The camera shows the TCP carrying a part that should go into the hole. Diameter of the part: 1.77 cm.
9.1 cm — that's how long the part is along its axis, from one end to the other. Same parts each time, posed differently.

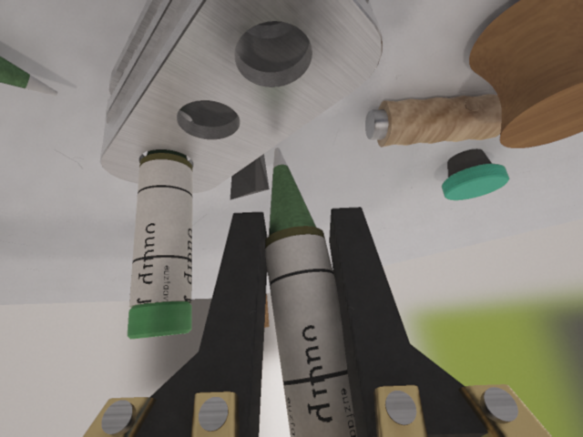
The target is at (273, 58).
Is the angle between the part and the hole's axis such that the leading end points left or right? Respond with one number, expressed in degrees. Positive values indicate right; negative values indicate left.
-4

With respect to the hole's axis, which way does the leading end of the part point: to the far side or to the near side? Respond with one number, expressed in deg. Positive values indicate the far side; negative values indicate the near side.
7

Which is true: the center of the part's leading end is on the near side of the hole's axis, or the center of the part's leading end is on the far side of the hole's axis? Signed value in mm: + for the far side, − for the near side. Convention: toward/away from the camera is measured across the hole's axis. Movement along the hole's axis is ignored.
33.5
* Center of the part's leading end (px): (277, 149)
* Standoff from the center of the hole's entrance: 3.6 mm

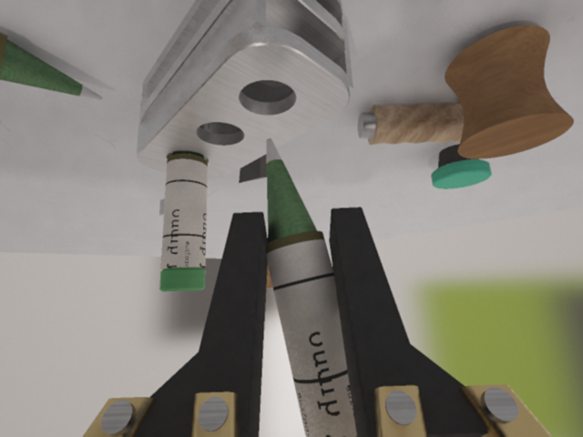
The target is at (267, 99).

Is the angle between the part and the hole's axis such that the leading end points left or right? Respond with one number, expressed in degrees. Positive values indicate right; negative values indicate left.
-11

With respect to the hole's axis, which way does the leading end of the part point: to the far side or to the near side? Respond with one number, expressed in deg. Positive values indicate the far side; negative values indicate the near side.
2

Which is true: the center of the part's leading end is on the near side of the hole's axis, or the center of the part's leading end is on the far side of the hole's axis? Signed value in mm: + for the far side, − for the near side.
2.4
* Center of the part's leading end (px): (269, 139)
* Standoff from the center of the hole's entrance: 13.0 mm
